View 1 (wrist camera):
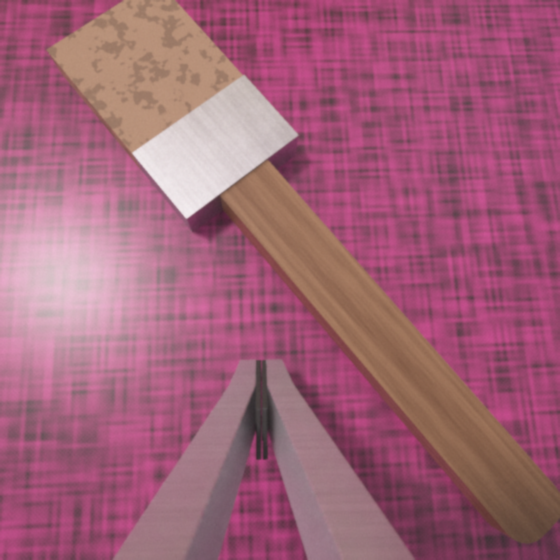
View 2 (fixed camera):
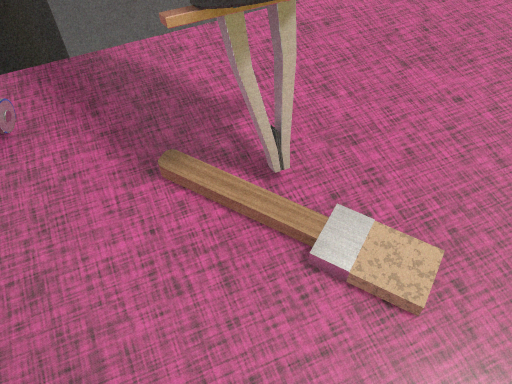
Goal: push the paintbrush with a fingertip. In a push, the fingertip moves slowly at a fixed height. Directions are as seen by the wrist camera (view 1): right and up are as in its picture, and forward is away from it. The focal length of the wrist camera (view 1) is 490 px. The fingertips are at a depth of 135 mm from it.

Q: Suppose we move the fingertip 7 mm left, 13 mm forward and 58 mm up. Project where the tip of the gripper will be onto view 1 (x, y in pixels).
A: (239, 178)

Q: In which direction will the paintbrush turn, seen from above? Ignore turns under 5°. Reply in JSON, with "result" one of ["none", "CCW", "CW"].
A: {"result": "none"}
